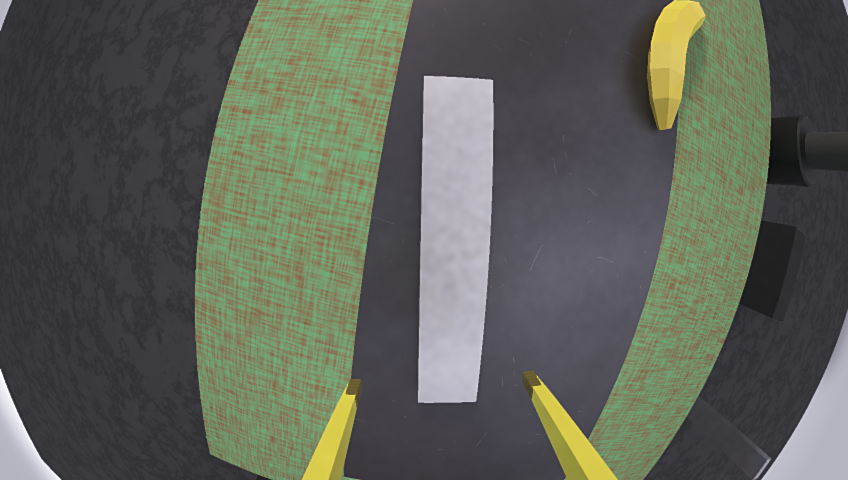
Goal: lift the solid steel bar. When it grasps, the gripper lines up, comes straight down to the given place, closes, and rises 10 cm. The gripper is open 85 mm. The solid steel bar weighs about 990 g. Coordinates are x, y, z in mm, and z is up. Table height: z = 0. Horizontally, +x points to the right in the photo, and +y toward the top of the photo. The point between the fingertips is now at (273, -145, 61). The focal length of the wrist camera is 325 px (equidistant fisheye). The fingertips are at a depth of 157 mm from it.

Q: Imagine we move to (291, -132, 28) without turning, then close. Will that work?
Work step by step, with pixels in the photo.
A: Open fingertips: (399, 337) and (537, 329)
Their height above the table: 28 mm
Way in: clear.
Between the pads: nothing. They close 14 mm short of it.
Answer: No.
